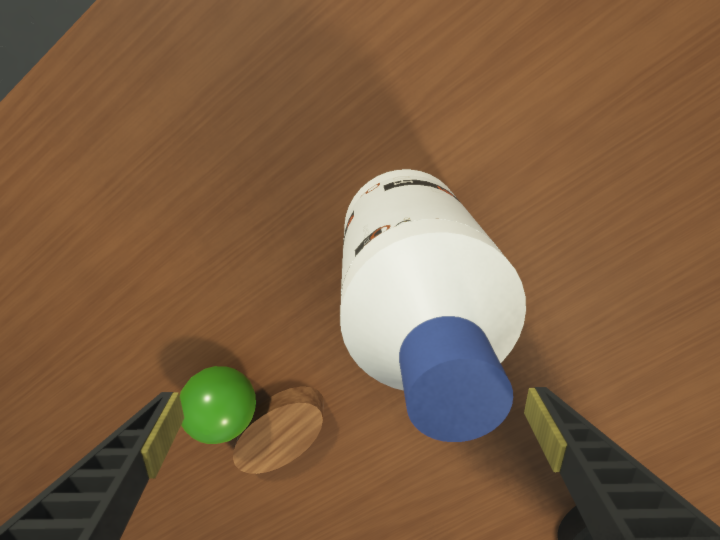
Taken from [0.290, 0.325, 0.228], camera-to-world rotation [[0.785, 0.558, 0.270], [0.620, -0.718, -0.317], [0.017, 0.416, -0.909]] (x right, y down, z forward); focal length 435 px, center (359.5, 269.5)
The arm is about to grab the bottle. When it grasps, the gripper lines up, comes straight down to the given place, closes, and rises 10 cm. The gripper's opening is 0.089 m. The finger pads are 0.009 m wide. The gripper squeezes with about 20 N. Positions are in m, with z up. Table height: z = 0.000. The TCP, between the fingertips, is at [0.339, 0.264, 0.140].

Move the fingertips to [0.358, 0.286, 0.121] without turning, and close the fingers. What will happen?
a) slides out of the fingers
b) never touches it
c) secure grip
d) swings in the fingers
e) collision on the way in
c

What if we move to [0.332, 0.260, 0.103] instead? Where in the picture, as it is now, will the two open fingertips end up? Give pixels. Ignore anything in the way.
[197, 324] and [463, 321]

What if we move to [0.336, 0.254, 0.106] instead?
[195, 347] and [461, 344]
